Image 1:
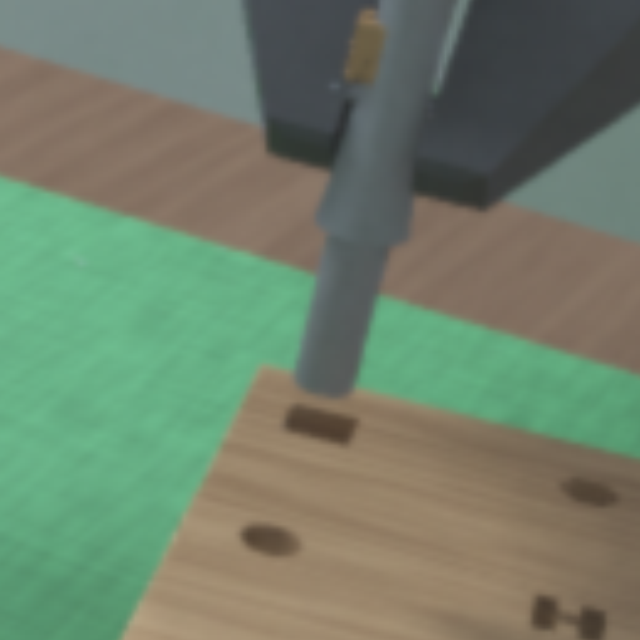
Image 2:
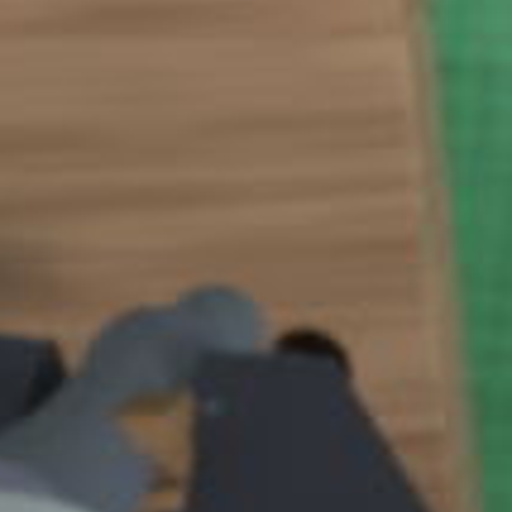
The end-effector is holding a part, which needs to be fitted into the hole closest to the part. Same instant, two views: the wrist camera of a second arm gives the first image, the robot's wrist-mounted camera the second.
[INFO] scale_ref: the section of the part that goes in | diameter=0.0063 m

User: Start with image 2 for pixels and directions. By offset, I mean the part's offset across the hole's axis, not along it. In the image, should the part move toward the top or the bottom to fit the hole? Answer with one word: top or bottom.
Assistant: bottom
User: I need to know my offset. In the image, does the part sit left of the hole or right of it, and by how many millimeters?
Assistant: Left of it, 3 mm
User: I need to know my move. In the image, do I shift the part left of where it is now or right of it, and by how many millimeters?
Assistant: Right of it, 3 mm
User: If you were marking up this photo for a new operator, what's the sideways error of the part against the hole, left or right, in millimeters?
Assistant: Left, 3 mm
